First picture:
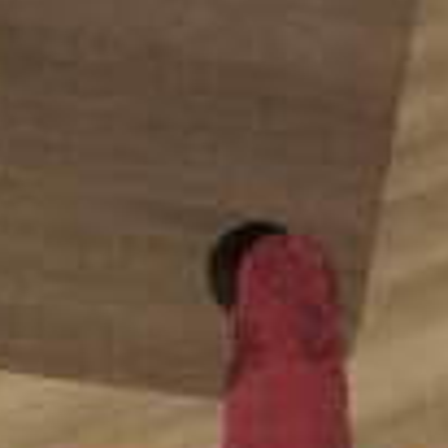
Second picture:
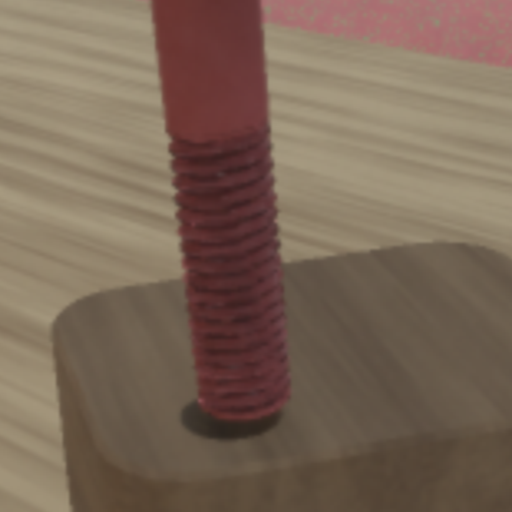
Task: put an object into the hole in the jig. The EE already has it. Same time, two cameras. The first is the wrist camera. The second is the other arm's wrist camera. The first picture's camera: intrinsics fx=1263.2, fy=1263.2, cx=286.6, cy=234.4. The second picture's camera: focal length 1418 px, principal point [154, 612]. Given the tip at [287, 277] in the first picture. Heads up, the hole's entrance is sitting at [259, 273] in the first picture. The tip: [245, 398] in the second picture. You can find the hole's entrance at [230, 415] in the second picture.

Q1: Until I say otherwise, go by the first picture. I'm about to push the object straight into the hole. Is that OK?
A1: No. Tilt the object's rear end 4 degrees toward the viewer, pivoting on its tip. Move the object 3.3 mm to the left and 0.6 mm away from the viewer. Then guide it straight in.

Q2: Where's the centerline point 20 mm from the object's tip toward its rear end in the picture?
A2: [287, 349]

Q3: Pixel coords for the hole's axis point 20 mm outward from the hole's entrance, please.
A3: [258, 332]

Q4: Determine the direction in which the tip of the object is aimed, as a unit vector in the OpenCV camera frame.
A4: [0.00, -0.35, 0.94]

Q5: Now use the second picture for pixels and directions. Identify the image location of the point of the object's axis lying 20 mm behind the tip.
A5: [229, 245]

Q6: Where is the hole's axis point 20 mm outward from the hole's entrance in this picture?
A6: [225, 265]

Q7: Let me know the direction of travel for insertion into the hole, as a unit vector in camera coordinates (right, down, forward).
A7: [0.06, 0.81, 0.58]

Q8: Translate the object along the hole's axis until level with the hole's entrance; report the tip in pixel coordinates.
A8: [245, 424]

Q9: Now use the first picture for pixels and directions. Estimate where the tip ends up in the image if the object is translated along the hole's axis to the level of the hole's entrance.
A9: [286, 268]

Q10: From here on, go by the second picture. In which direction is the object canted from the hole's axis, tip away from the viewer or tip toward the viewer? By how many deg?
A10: 1 degree away

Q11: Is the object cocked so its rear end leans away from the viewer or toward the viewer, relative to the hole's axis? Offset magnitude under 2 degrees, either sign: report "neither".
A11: neither
